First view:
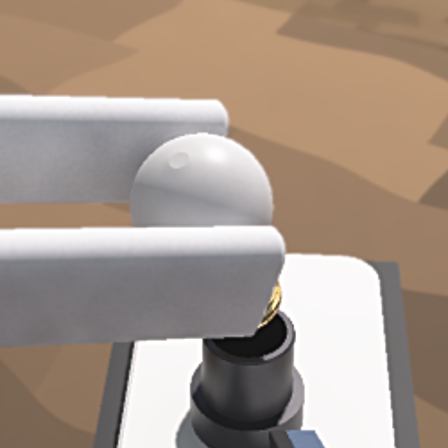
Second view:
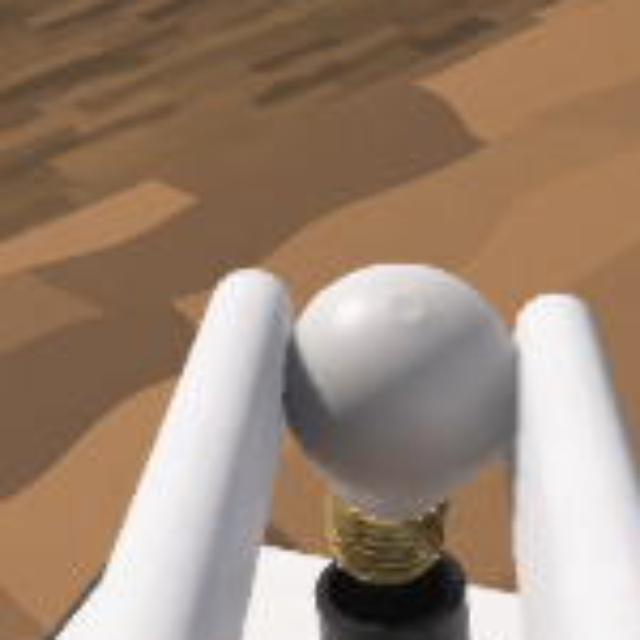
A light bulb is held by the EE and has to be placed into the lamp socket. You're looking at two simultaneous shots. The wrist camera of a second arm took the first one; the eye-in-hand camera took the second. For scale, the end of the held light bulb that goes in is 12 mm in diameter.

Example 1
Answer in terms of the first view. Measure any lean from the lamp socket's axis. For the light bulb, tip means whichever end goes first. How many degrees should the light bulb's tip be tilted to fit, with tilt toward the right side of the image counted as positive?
-16°
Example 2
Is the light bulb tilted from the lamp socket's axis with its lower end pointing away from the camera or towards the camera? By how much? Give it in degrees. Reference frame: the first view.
Away, 14°
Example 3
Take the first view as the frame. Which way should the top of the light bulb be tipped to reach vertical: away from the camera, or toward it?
away
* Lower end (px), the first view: (248, 300)
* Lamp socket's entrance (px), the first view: (248, 329)
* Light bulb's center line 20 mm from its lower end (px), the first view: (211, 226)
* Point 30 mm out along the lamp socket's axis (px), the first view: (251, 181)
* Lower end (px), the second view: (385, 534)
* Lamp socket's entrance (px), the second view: (390, 583)
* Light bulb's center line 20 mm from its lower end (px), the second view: (396, 417)
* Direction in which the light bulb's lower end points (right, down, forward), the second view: [-0.05, 0.66, 0.75]
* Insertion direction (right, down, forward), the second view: [0.08, 0.88, 0.48]
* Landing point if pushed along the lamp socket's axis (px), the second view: (390, 584)
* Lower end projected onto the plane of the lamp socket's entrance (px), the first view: (247, 330)
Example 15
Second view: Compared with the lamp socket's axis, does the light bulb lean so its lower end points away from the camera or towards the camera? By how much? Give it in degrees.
Away, 21°
